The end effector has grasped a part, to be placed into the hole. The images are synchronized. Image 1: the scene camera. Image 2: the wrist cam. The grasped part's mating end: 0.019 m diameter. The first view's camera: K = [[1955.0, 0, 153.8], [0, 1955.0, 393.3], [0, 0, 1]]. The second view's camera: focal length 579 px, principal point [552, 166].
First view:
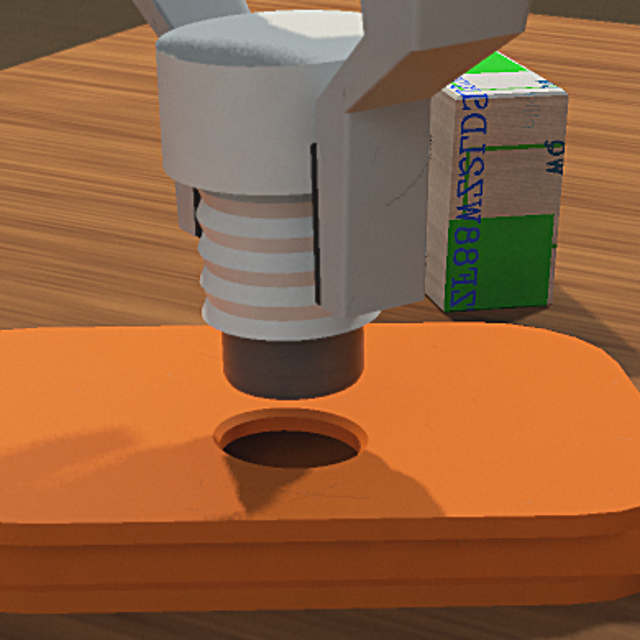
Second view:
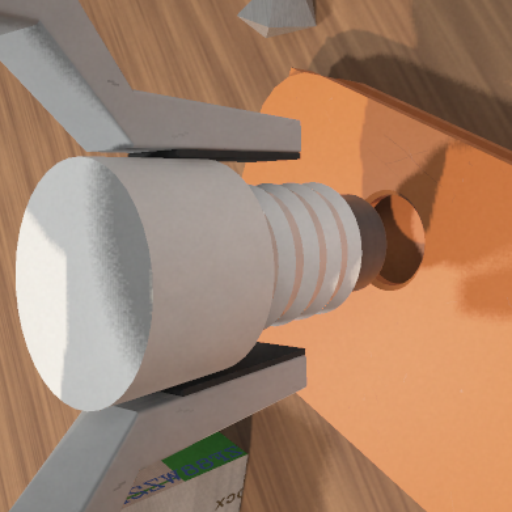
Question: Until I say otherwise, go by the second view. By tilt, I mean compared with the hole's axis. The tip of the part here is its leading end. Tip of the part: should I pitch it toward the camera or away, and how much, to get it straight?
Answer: Toward, 3°
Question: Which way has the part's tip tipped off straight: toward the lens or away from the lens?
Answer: Away from the lens, by 3°.
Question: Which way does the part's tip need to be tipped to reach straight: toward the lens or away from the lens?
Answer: Toward the lens, by 3°.
